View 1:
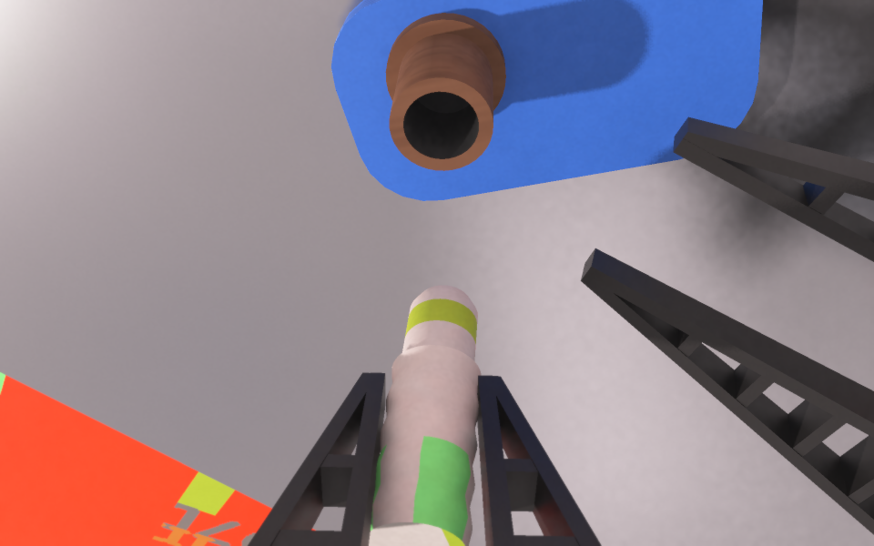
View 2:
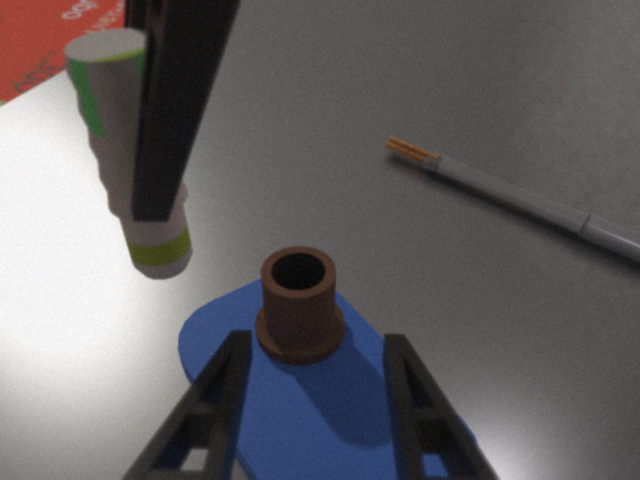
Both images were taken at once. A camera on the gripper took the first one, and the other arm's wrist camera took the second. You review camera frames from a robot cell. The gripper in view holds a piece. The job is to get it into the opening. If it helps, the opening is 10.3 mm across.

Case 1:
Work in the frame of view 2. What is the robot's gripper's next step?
Swing the piece's tail end 2.1 degrees toward the camera, pivoting on its tip. Move the piece 23.0 mm right and 5.2 mm away from the camera. Then push it straight in.
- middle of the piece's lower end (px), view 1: (444, 304)
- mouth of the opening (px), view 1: (441, 126)
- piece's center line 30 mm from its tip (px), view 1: (422, 488)
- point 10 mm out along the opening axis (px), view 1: (437, 166)
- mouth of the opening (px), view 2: (298, 270)
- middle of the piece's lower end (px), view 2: (164, 264)
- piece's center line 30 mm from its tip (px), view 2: (122, 96)
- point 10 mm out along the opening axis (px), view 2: (297, 230)
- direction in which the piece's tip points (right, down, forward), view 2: [0.03, 0.78, 0.63]
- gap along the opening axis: 10.5 mm
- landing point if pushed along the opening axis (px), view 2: (174, 307)
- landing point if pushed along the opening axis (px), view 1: (447, 258)
